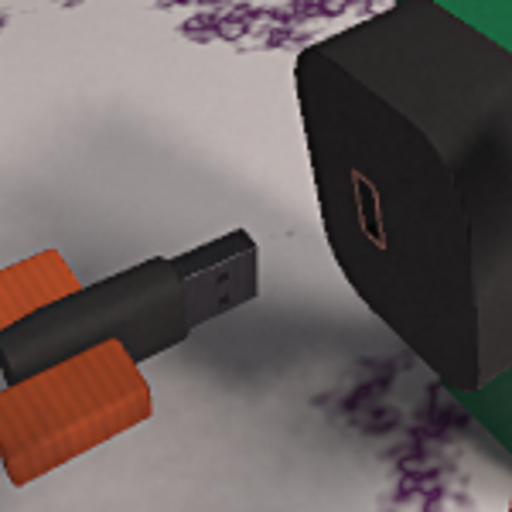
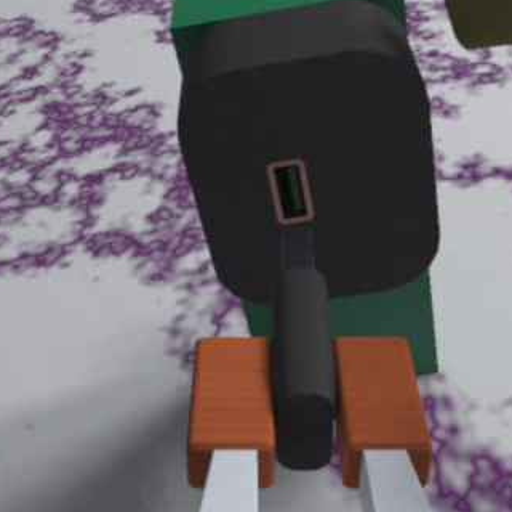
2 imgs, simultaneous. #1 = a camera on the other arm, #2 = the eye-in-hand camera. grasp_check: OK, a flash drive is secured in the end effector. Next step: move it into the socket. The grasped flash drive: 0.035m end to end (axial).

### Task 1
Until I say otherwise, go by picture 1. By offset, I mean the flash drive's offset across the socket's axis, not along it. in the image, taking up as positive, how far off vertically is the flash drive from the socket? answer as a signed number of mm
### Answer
+2.0 mm
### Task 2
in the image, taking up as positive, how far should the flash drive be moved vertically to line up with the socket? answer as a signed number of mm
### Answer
-2.0 mm
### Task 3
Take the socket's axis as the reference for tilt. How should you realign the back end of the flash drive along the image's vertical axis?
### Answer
Tilt it down
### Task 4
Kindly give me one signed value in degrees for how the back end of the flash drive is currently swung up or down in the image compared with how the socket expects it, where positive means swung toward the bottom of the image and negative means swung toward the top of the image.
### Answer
-4°
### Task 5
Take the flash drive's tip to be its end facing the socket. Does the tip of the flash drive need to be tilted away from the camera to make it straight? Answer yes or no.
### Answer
no
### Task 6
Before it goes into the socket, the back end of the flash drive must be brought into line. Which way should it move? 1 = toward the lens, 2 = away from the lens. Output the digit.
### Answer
2
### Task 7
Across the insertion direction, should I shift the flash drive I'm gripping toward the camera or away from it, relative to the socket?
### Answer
I should shift it away from the camera.
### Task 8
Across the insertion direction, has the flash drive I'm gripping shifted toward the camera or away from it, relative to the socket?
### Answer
It has shifted toward the camera.
